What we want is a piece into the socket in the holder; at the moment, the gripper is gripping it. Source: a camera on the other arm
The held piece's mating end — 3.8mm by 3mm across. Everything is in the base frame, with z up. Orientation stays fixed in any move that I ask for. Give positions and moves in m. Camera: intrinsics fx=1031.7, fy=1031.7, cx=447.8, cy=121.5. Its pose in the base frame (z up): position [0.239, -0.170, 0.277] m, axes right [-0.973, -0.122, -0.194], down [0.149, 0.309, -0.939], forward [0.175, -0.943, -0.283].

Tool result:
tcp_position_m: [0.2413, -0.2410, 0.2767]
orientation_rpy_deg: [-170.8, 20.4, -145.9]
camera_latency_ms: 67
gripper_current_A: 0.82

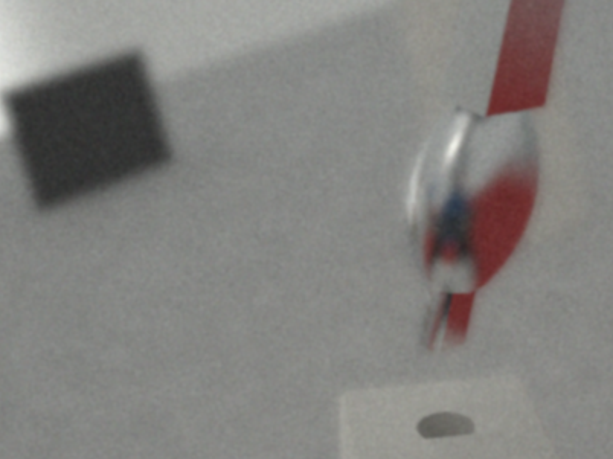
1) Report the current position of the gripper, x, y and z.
[0.2413, -0.2410, 0.2767]
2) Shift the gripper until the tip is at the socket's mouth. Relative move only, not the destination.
[0.0004, 0.0027, -0.0054]
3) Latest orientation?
[-170.8, 20.4, -145.9]
